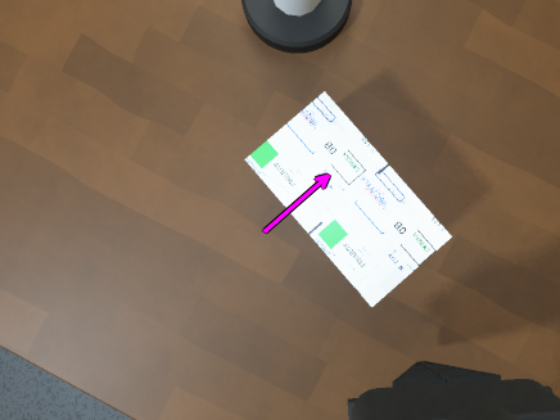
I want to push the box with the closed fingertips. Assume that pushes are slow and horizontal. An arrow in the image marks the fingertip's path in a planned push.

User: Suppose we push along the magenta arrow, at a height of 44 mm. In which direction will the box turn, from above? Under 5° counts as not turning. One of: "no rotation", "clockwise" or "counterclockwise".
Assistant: clockwise
